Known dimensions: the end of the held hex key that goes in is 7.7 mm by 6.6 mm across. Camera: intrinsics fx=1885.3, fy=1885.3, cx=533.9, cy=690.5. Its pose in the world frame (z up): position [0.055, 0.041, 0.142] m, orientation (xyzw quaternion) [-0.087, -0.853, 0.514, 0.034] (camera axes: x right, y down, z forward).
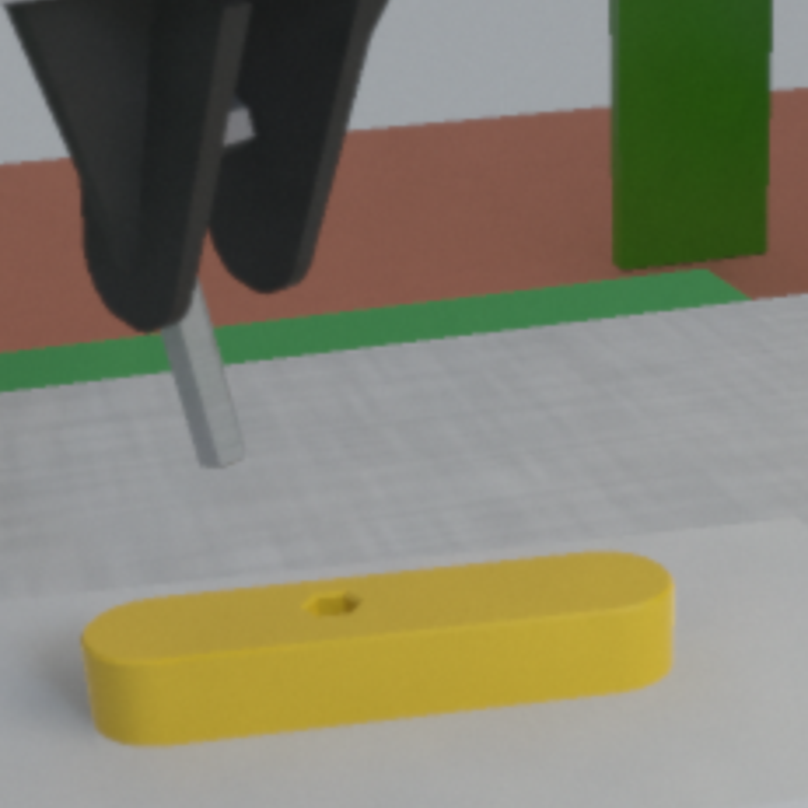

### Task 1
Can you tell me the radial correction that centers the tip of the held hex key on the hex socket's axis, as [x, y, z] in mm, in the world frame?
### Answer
[-13.7, 1.8, 0.0]
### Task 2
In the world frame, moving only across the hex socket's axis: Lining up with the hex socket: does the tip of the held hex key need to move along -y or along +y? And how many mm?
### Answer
+y, 1.8 mm
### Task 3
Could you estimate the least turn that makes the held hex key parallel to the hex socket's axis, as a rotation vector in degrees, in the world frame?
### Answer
[0, -9, 0]
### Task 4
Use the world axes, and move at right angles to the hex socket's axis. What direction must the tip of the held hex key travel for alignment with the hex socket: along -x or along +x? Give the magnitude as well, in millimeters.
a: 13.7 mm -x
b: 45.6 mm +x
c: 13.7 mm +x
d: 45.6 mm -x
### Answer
a
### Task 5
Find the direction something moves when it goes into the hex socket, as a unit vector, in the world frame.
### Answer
[0.00, 0.00, -1.00]
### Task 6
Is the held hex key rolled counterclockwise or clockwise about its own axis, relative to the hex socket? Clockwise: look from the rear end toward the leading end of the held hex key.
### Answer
Counterclockwise
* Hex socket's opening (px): (331, 603)
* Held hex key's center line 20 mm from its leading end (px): (186, 330)
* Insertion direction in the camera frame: [0.03, 0.88, 0.47]
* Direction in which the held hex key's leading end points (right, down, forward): [0.18, 0.85, 0.49]
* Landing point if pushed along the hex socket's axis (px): (240, 607)
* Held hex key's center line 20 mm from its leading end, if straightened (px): (208, 326)
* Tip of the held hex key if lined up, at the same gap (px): (318, 455)
